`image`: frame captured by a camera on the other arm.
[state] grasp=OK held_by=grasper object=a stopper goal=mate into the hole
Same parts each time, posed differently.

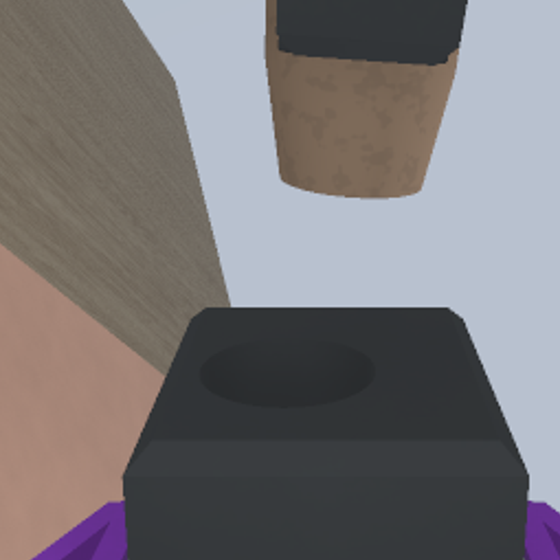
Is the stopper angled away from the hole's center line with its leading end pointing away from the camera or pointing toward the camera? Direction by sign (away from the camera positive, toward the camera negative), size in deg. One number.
1.5
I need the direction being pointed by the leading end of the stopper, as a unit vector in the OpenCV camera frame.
[-0.07, 0.95, 0.29]
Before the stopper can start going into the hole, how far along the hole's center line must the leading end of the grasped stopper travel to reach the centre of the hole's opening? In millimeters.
21 mm

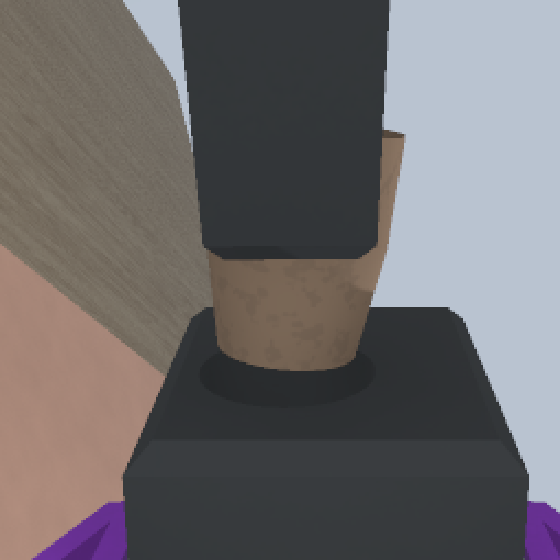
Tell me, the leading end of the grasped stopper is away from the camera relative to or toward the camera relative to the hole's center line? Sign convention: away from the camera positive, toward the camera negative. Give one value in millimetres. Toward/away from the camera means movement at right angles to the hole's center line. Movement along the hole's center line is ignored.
-2
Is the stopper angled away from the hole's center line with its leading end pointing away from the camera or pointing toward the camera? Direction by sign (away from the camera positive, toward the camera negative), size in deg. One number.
-3.0
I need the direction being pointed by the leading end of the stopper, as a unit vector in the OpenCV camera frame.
[-0.10, 0.97, 0.21]
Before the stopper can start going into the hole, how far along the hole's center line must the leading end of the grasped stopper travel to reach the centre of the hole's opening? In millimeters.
3 mm

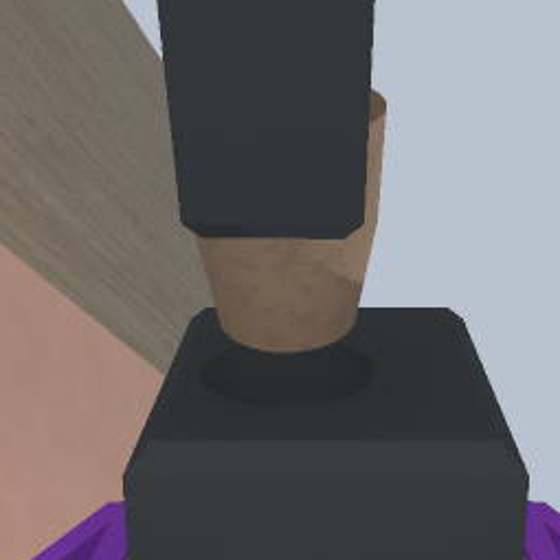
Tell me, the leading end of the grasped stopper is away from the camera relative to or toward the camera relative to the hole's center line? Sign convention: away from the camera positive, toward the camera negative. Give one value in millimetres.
0
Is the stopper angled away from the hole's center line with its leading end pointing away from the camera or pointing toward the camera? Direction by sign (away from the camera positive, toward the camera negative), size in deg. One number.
11.6
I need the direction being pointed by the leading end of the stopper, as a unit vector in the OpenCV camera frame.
[0.00, 0.89, 0.46]
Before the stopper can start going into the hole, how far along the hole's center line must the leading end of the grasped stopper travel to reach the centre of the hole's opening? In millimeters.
6 mm
